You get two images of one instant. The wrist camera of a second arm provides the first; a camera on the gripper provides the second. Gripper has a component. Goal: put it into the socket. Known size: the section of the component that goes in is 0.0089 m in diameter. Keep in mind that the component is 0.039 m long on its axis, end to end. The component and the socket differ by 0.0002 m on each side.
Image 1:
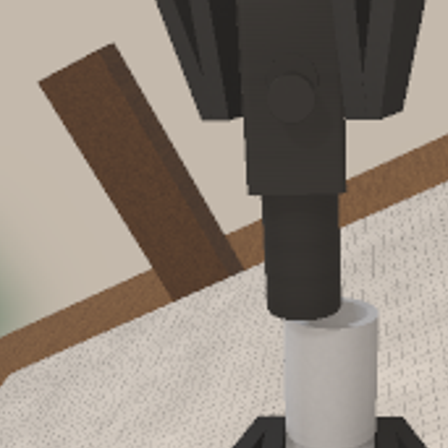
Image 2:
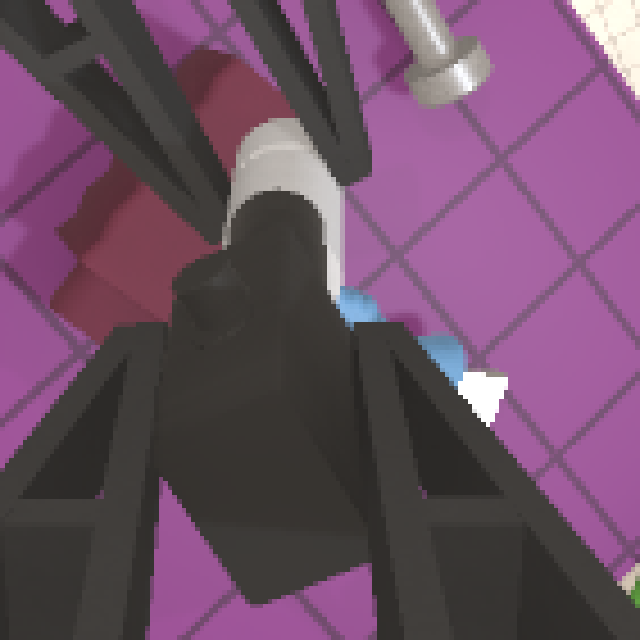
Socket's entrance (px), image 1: (331, 311)
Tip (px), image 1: (304, 308)
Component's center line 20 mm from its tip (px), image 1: (298, 140)
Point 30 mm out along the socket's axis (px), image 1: (333, 71)
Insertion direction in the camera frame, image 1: [-0.01, 0.96, 0.29]
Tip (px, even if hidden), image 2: (277, 229)
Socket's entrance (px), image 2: (279, 279)
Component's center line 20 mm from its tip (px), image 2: (272, 347)
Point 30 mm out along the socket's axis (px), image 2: (262, 483)
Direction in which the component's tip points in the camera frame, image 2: [0.05, -0.36, 0.93]
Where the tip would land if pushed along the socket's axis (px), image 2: (279, 215)
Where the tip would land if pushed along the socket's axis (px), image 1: (304, 329)

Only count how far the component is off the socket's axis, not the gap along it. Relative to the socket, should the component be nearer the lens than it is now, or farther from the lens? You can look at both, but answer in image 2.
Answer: Farther

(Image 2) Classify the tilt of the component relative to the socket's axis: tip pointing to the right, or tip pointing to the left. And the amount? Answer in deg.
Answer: 1 degree left

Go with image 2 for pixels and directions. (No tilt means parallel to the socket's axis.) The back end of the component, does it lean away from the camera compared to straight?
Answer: No

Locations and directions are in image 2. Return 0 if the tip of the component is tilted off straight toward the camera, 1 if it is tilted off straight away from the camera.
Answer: 1
